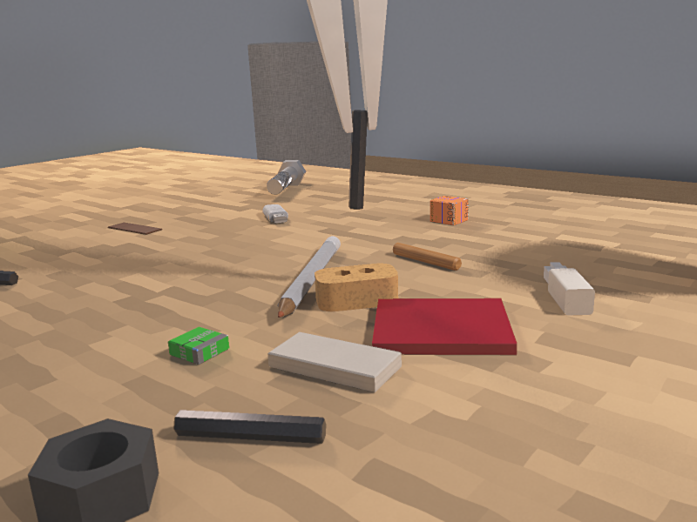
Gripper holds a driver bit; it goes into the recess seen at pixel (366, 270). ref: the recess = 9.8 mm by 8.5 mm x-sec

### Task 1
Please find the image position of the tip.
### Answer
[355, 208]
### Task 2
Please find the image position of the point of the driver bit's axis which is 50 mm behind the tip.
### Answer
[359, 117]
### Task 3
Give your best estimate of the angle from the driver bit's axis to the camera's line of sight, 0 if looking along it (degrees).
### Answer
78°
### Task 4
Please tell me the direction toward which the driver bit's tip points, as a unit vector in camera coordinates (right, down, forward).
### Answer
[-0.04, 0.96, 0.28]
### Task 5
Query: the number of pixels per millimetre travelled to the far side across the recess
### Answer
0.6
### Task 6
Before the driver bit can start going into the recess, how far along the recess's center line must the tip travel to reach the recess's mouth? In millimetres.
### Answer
29.7 mm
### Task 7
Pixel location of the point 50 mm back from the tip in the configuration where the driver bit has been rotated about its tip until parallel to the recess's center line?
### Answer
[352, 118]
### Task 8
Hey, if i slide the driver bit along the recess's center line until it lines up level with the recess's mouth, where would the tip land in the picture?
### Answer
[357, 258]
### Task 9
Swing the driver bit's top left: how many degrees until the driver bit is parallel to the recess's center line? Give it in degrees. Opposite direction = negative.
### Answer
5
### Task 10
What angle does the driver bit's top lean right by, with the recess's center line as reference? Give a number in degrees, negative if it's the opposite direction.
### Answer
5
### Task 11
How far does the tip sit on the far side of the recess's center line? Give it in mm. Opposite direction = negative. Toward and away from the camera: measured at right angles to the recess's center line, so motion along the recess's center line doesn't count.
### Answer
22.2
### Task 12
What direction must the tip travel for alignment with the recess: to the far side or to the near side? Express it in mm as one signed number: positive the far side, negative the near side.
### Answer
-22.2
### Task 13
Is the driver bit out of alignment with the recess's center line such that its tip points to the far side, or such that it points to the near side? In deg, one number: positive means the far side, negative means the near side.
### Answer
-1
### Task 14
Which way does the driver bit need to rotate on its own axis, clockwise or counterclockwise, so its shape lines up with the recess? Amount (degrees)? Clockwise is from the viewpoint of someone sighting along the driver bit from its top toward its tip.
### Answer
Unclear from this view: probably between 15° clockwise and 14° counterclockwise. I'd look again from closer, or from another side.
